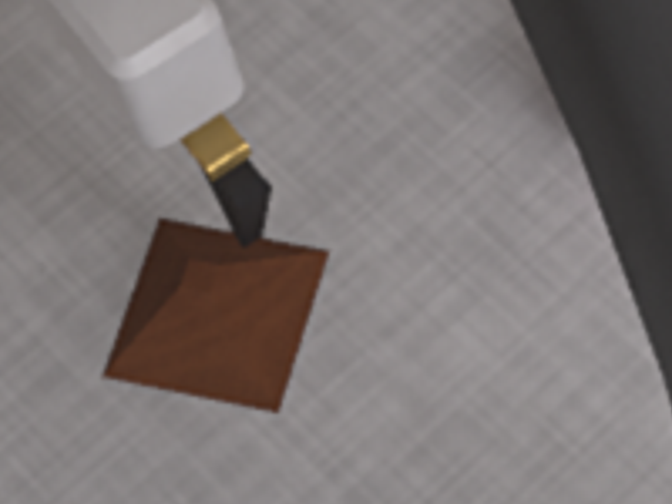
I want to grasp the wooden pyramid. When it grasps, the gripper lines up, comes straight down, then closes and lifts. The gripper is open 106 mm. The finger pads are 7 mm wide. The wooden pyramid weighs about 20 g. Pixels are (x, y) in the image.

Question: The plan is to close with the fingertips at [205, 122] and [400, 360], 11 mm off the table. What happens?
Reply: The fingers miss it, and close on air.
